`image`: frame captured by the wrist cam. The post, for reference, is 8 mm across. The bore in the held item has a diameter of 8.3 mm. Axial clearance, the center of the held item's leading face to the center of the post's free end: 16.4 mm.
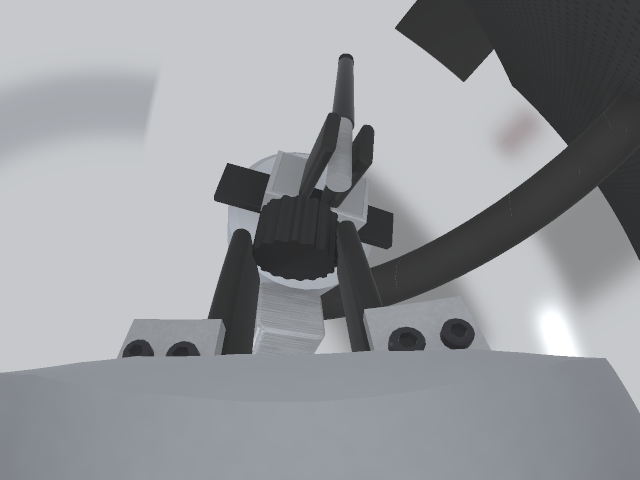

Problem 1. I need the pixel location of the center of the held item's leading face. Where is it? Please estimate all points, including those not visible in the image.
(299, 220)
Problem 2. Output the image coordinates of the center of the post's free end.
(338, 182)
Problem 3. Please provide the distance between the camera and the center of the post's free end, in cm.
9.0 cm
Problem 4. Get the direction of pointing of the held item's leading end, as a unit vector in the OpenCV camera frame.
[0.07, -0.85, 0.53]
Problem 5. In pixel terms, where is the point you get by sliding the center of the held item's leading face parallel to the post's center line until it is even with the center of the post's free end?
(306, 181)
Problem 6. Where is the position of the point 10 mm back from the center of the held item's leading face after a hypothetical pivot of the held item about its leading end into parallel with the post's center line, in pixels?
(294, 250)
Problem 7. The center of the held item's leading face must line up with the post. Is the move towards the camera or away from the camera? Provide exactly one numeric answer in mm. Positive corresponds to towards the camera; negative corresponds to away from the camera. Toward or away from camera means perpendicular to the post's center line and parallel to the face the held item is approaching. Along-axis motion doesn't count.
1
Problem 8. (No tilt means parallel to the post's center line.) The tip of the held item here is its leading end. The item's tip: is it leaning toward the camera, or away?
toward
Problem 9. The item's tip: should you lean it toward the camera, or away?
away
